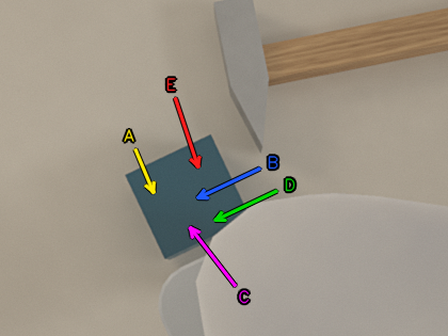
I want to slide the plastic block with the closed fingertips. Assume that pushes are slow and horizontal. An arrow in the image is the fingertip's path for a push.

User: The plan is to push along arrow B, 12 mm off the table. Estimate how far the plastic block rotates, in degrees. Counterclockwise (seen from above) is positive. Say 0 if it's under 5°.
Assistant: 0
